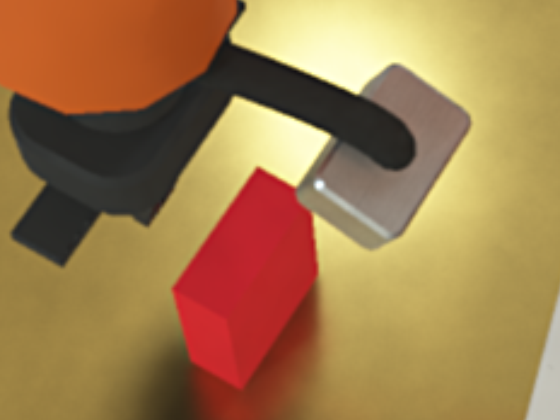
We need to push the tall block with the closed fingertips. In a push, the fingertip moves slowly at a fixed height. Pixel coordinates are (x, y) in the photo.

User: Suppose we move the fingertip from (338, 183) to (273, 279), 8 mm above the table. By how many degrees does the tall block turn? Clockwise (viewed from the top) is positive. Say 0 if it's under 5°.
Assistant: 0
